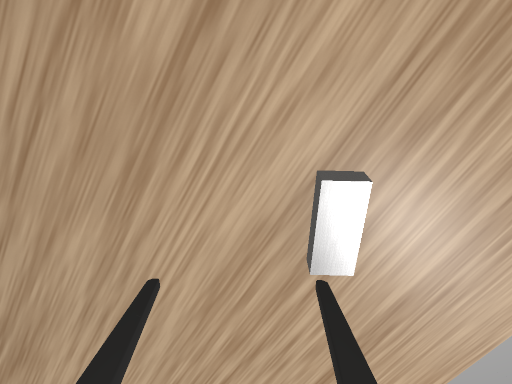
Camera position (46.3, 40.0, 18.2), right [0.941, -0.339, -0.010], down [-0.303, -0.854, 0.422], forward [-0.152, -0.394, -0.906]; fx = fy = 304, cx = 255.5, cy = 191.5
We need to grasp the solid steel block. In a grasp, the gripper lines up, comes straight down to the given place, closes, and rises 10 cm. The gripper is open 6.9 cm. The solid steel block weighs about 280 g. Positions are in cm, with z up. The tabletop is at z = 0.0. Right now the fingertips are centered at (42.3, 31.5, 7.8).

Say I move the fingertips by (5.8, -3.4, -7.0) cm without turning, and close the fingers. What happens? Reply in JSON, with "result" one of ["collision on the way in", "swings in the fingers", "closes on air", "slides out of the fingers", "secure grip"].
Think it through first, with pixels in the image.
Open fingertips: (291, 224) and (395, 225)
Their height above the table: 0.8 cm
Way in: clear.
The fingers overlap it by 0.9 cm from their tips.
Width at the pads: 2.9 cm
Once gripped, the pads press on it head-on.
Weight: about 280 g
Center of mass: (335, 224), 0.1 cm horizontally from the middle of where it's gripped
The pads can hold that.
Answer: {"result": "secure grip"}

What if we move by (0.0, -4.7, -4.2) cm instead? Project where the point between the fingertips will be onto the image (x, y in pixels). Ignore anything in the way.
(269, 292)

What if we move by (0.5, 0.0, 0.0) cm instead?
(248, 281)
